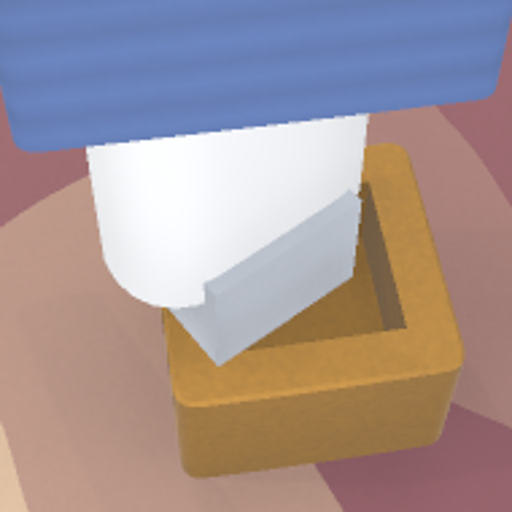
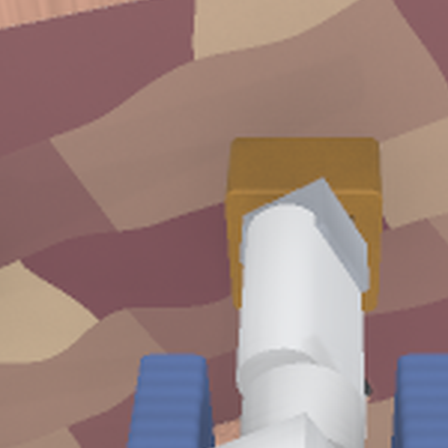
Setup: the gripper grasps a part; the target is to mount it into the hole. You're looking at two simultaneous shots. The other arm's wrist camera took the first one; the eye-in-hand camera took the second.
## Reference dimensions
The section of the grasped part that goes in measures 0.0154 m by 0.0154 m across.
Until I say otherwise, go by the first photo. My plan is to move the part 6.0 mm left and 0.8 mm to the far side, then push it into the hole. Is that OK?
No. That move goes the wrong way. Twist the part 29.1° clockwise, as seen from its rear end. Move the part 6.0 mm right and 0.8 mm to the far side. Then slide it straight in.
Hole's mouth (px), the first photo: (299, 264)
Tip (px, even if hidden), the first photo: (235, 268)
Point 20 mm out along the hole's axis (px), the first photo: (307, 128)
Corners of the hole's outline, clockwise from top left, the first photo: (198, 202), (369, 181), (406, 328), (222, 353)
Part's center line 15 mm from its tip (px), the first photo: (233, 171)
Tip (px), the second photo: (306, 227)
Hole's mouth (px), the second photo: (304, 255)
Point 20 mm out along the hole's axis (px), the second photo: (303, 332)
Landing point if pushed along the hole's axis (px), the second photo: (306, 227)
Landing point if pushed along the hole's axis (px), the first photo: (235, 269)
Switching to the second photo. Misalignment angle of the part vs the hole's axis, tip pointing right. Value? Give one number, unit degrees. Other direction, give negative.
0.0
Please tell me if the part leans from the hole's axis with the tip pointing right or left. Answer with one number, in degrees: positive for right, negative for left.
0.0
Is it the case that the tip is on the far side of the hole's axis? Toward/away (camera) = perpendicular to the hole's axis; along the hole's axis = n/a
No
